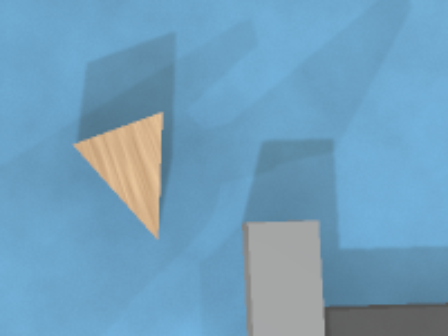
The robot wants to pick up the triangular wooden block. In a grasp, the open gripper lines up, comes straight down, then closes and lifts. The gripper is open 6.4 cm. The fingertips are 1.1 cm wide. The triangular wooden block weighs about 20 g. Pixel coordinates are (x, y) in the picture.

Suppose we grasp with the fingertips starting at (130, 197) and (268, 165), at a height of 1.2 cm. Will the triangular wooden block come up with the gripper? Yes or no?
No
